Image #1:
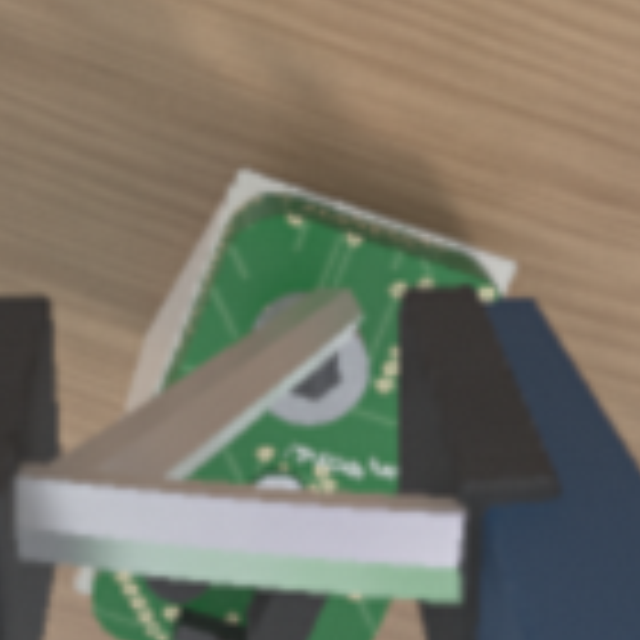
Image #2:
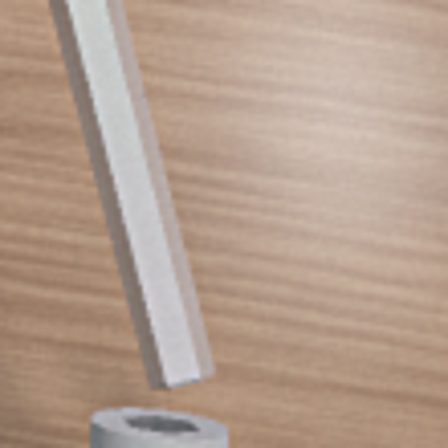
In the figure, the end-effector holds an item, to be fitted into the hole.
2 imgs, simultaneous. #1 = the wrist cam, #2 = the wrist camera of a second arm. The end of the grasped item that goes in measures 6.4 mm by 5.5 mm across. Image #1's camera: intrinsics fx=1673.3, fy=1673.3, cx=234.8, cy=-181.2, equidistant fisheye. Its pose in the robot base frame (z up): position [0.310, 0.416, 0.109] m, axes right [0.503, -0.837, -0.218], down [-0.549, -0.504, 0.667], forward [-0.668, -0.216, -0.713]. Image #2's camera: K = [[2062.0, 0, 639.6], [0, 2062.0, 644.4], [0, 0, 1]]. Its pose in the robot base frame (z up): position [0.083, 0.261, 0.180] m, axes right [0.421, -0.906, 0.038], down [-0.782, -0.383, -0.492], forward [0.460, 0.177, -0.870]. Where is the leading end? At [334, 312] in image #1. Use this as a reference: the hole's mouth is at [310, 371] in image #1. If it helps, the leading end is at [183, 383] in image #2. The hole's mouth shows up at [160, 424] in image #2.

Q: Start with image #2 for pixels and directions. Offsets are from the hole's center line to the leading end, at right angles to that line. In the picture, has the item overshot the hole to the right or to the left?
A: It has overshot to the right.

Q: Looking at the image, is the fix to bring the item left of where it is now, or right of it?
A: The fix is to bring it left.

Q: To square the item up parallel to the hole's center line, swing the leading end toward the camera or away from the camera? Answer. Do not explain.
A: Away

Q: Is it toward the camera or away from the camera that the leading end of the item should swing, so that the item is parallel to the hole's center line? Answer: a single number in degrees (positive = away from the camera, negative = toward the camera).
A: 6.9

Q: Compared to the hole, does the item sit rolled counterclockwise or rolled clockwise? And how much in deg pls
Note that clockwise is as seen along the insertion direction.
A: Counterclockwise, 21.7 degrees

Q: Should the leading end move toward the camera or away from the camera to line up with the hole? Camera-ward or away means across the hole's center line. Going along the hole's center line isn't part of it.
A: Toward

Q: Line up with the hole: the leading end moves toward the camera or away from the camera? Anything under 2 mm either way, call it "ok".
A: Toward

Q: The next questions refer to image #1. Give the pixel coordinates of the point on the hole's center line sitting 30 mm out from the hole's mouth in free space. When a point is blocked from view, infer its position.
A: [336, 486]

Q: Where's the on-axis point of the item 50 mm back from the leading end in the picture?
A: [180, 428]

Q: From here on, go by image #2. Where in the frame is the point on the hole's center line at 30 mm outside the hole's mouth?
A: [189, 90]

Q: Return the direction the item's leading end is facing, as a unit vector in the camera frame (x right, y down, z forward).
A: [0.20, 0.95, 0.25]

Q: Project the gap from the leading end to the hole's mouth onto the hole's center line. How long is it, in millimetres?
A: 2 mm

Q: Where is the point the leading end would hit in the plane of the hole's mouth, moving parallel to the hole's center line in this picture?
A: [181, 408]

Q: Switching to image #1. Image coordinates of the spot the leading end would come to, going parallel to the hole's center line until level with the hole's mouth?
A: [332, 305]
